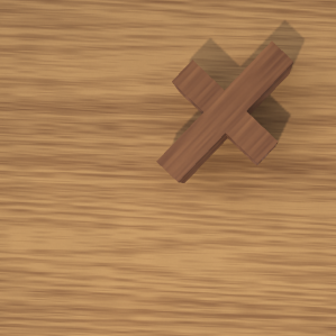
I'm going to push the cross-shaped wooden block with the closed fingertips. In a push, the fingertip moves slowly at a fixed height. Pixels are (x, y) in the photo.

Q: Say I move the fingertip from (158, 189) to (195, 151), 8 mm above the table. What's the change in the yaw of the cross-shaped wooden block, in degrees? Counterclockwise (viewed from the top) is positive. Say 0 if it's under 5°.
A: 0
